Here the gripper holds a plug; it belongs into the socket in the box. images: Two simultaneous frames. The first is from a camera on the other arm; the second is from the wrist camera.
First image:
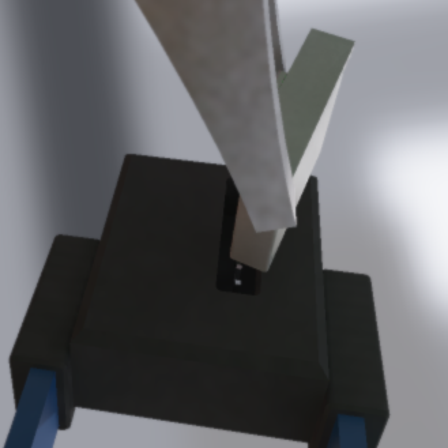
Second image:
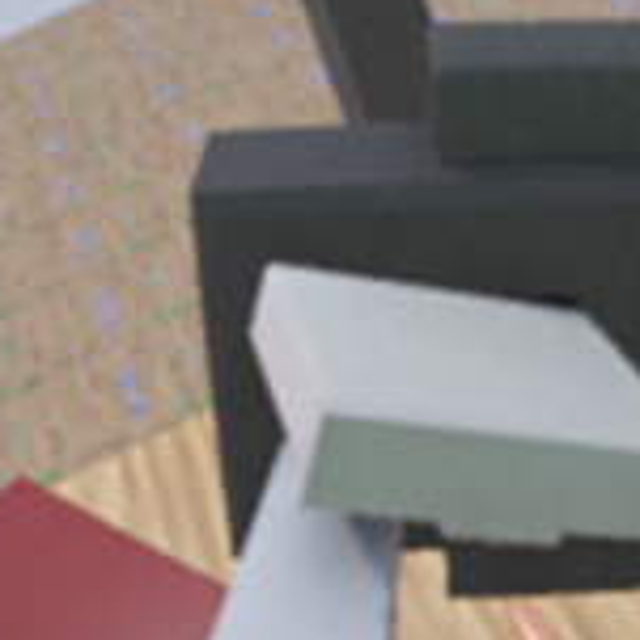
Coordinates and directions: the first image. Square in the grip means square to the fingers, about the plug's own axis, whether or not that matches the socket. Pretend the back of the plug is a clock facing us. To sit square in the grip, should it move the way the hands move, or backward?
It should move backward, 18°.

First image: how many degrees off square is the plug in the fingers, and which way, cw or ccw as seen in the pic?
18° cw

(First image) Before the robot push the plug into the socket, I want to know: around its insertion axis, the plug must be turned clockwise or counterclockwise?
Counterclockwise

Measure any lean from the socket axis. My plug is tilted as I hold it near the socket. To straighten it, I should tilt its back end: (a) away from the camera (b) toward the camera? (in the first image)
a

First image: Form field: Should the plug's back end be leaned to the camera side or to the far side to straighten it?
The back end should be leaned 13° to the far side.
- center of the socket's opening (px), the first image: (242, 230)
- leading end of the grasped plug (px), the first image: (277, 201)
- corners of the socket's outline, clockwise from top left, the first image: (226, 176), (264, 181), (260, 296), (215, 290)
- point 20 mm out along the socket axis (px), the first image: (258, 123)
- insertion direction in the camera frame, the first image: [-0.03, 0.79, 0.61]
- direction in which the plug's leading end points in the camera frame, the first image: [0.00, 0.64, 0.77]
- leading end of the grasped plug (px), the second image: (424, 324)
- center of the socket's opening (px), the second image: (424, 338)
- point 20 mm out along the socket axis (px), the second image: (437, 479)
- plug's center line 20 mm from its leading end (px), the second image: (515, 468)
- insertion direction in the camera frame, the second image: [-0.10, -0.45, 0.89]
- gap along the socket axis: 7 mm
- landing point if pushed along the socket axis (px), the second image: (420, 285)
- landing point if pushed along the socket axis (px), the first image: (271, 233)

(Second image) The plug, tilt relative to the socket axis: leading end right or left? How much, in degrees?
left, 13°

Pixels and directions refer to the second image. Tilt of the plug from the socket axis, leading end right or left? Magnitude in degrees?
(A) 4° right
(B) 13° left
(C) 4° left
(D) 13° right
B
